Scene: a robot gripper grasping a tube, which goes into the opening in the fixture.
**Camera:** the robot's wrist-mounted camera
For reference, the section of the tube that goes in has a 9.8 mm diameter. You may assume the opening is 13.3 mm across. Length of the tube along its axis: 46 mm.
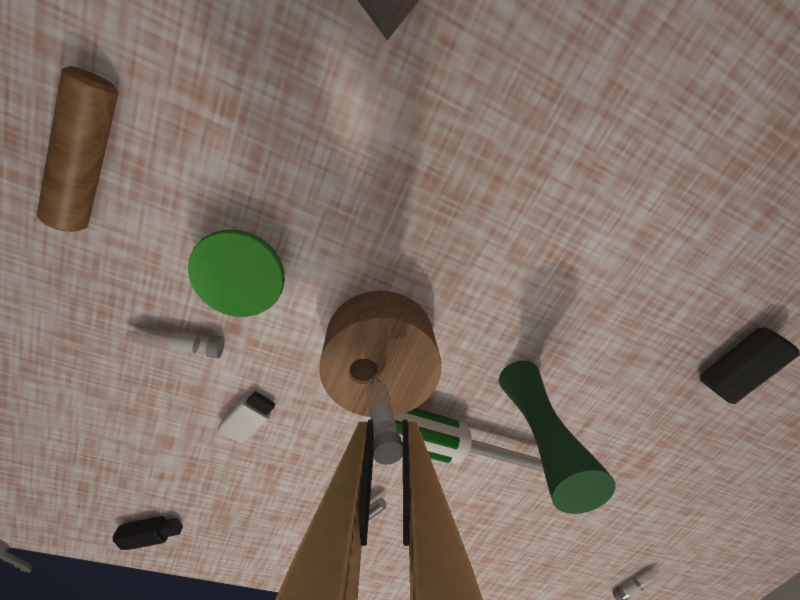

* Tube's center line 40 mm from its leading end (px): (386, 441)
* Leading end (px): (375, 379)
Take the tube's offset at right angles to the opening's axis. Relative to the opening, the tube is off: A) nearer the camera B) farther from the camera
B
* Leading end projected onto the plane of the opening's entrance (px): (375, 376)
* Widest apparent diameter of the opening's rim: 27 px
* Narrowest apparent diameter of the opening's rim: 22 px
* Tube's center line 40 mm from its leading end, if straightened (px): (375, 442)
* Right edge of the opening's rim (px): (377, 371)
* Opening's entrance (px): (363, 371)
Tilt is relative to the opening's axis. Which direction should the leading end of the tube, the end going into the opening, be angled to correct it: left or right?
right
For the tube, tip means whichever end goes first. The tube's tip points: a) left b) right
a
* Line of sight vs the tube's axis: 38°
